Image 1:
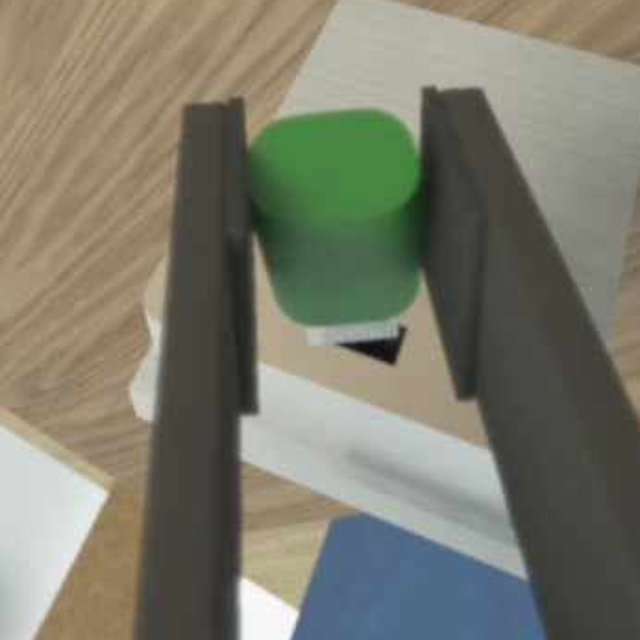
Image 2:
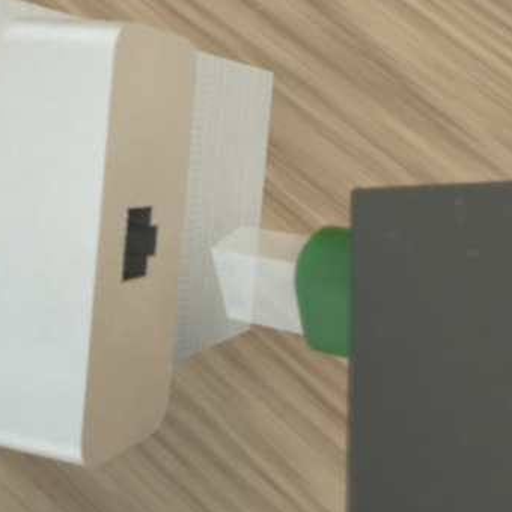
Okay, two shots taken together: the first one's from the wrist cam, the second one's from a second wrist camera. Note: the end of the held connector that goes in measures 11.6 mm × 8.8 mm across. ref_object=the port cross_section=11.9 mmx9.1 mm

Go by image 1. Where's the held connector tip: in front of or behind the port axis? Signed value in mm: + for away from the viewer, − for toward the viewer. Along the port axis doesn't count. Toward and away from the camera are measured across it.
-9.3
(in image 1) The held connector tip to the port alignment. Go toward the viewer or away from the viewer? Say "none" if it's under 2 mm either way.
Away
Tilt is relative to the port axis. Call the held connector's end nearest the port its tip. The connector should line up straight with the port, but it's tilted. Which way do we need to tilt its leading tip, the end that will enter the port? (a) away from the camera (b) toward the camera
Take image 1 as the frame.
b
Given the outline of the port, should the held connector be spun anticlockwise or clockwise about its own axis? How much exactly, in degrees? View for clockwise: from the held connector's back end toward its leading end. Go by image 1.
26° clockwise
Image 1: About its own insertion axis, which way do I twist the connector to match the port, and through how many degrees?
Clockwise, through 26 degrees.
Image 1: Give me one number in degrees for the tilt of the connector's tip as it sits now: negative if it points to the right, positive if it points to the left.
-3°
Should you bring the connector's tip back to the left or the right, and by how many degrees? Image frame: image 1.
The left, 3°
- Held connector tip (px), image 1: (350, 316)
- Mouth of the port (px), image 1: (364, 333)
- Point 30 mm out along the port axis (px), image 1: (373, 224)
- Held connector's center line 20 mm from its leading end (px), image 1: (343, 258)
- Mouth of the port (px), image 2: (137, 243)
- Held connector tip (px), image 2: (232, 271)
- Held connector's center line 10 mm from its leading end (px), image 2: (290, 282)
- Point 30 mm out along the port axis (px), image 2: (306, 267)
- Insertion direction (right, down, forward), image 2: [-0.96, -0.10, 0.26]
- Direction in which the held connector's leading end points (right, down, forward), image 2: [-0.90, -0.09, 0.43]
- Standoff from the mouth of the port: 22.3 mm
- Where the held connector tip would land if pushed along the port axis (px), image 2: (99, 251)
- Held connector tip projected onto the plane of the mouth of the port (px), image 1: (346, 390)
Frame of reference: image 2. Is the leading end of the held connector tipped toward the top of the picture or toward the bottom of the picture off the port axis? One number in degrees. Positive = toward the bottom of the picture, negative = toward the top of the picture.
-2
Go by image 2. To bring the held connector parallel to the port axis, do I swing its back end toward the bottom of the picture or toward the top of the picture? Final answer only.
Up
